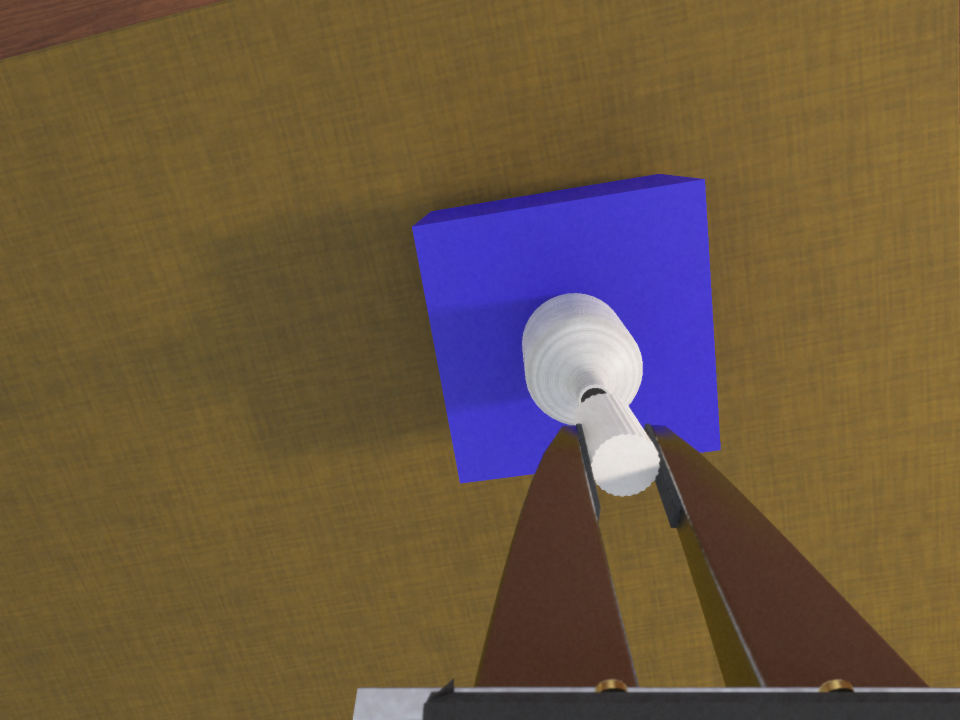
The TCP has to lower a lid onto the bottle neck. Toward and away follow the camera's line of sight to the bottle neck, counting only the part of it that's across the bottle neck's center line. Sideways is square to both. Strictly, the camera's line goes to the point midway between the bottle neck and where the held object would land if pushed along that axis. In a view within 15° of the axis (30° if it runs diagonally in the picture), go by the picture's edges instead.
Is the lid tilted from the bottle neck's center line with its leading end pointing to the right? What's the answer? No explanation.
no
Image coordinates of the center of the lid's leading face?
(602, 420)
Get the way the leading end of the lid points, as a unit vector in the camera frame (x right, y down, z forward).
[-0.01, -0.29, 0.96]
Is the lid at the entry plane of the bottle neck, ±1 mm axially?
no
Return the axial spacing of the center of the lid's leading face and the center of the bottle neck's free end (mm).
16.5 mm
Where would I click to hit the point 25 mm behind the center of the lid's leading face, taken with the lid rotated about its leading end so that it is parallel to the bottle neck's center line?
(616, 458)
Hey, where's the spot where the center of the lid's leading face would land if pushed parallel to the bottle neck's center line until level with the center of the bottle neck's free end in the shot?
(594, 401)
